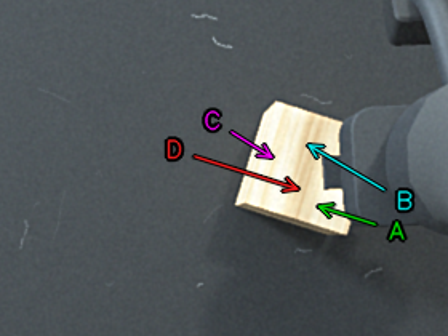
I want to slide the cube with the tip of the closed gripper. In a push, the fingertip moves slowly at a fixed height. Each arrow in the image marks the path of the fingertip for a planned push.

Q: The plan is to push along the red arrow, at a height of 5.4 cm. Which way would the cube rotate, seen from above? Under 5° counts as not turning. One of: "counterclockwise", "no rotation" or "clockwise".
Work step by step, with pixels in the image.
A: The push goes from (194, 156) to (297, 188).
In the image, it goes mostly right.
The center of mass is at (303, 171). Projected to the push's height, it's at (308, 168).
The push's line passes below the center of mass.
Pushing right, below the center of mass, turns it counterclockwise.
Answer: counterclockwise
